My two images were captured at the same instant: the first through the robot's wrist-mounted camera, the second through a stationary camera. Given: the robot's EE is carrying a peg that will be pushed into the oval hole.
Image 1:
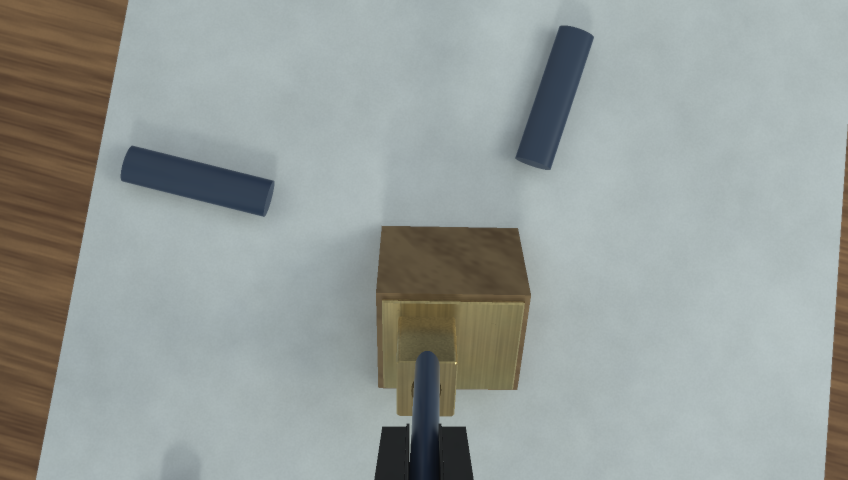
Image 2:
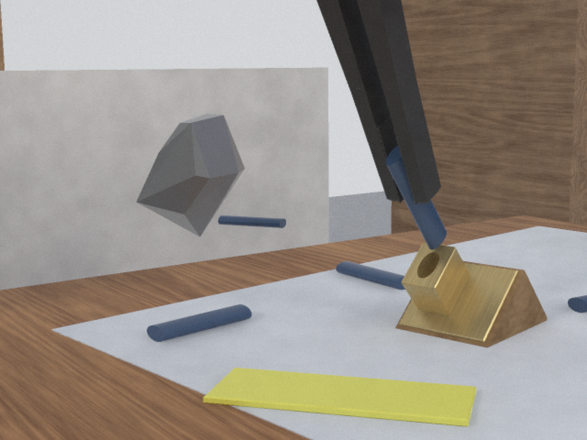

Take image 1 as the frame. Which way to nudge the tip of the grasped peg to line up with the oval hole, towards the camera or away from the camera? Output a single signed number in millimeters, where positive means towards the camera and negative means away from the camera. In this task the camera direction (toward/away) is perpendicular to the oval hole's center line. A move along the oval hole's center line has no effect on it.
-13.3
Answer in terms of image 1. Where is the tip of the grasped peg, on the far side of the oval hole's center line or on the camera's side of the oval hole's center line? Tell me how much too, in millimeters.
13.3 mm to the camera's side
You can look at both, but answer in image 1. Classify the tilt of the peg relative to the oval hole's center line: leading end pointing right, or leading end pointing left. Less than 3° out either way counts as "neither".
neither
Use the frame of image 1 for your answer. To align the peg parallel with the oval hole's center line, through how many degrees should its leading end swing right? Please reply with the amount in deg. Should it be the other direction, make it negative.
-1
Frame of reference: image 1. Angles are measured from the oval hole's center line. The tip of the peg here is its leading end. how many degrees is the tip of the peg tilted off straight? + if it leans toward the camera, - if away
-4°
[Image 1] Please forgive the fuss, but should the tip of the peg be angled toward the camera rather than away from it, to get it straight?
Yes
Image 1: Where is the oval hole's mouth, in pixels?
(426, 390)
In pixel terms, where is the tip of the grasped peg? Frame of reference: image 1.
(427, 368)
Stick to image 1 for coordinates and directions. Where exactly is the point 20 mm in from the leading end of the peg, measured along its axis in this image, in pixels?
(425, 417)
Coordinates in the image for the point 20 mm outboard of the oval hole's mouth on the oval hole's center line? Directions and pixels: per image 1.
(426, 442)
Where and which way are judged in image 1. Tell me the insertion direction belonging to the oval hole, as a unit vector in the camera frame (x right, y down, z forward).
[0.00, -0.58, 0.81]
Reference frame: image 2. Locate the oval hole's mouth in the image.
(428, 264)
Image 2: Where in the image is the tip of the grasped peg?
(437, 239)
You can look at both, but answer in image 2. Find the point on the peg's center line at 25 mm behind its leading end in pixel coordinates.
(418, 201)
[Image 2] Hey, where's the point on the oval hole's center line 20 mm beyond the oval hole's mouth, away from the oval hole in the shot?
(412, 238)
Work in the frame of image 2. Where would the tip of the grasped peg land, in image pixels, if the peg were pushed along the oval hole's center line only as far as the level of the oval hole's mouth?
(439, 243)
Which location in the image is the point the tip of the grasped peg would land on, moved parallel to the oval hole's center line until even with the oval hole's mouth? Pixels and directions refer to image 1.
(427, 360)
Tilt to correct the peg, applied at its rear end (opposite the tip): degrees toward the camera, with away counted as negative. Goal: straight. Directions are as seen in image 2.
4°
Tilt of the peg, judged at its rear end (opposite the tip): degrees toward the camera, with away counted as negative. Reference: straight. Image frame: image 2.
-4°
